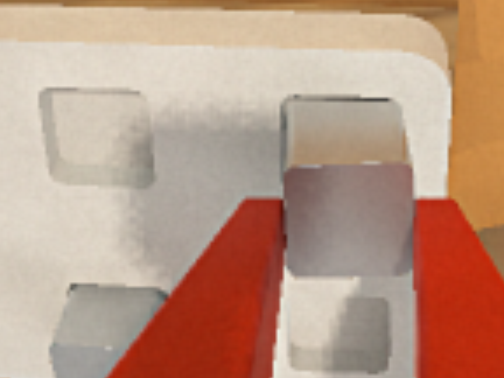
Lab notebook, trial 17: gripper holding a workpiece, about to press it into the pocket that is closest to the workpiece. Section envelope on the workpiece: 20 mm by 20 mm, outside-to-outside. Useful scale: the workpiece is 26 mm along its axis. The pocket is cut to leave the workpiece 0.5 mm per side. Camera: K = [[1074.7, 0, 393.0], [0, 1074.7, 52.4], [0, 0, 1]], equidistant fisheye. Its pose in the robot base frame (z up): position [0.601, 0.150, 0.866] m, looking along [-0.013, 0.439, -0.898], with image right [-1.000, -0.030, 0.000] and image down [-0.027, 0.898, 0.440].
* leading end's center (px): (345, 154)
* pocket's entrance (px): (339, 147)
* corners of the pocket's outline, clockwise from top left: (280, 94), (399, 98), (395, 197), (282, 194)
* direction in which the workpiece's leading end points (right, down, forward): [-0.07, -0.33, 0.94]
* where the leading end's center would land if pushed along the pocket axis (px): (346, 140)
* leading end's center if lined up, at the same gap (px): (337, 161)
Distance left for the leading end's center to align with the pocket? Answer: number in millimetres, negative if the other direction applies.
1.2
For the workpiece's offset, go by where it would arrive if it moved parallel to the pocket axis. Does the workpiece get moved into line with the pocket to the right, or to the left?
left
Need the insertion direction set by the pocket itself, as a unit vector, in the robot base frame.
[0.00, 0.00, -1.00]
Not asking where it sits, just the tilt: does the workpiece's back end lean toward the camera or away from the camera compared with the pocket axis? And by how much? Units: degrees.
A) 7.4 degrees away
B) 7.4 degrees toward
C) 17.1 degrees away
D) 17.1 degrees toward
B
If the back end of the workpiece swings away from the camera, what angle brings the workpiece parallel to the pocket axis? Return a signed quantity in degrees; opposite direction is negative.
7.4
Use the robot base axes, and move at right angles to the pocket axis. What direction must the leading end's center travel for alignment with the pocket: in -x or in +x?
+x
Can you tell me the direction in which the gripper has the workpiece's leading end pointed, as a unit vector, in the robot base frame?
[0.06, 0.12, -0.99]
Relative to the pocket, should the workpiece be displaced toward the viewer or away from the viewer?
Away from the viewer
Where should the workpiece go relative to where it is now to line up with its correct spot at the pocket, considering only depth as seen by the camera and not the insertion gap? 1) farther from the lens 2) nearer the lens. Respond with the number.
1
